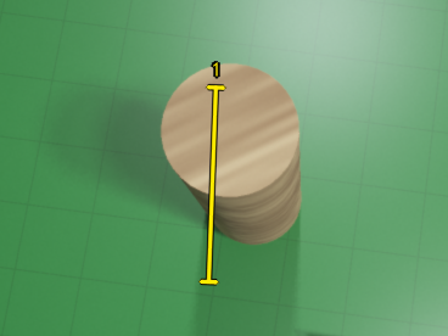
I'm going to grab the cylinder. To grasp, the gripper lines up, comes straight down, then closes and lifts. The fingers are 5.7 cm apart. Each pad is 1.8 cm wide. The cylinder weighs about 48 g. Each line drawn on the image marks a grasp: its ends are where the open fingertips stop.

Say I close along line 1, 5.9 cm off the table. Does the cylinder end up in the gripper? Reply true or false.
true
